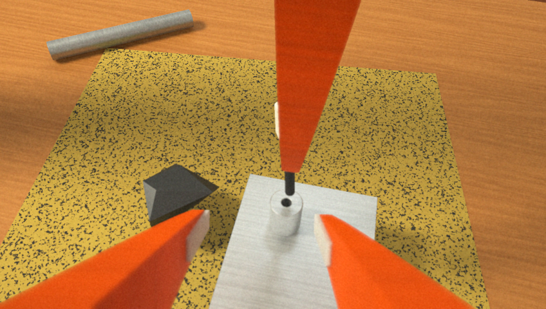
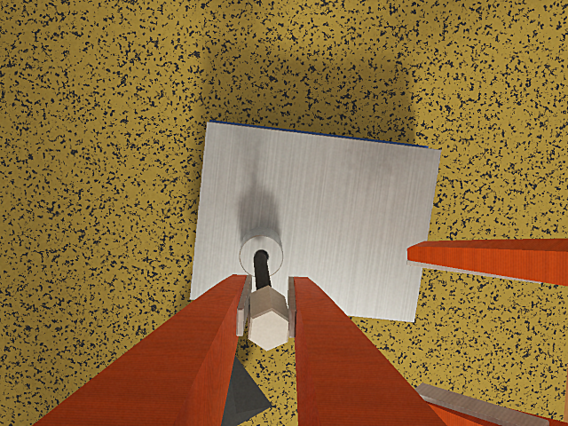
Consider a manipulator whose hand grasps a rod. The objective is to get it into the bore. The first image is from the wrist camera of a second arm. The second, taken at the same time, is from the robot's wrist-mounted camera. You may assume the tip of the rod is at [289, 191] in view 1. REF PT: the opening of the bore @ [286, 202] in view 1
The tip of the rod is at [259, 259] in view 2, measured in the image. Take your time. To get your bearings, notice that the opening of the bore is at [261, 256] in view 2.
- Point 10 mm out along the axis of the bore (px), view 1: [287, 190]
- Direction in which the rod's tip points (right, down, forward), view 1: [0.03, 0.60, 0.80]
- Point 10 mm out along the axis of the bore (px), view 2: [261, 263]
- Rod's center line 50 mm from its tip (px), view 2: [267, 314]
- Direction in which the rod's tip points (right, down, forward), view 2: [-0.09, -0.19, 0.98]
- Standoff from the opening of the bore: 8 mm
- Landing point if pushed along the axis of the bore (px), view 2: [260, 253]
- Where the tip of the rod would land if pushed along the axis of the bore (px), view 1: [288, 201]
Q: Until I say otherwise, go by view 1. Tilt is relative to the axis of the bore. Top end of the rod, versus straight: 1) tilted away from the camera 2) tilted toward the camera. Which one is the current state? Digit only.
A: 2
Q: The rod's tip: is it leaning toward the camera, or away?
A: away
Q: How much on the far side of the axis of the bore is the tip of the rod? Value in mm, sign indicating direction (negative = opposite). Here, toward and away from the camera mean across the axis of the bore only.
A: 0
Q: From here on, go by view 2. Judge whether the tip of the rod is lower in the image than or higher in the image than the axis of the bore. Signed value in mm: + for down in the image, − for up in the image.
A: -1
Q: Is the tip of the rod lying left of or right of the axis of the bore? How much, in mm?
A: 0 mm
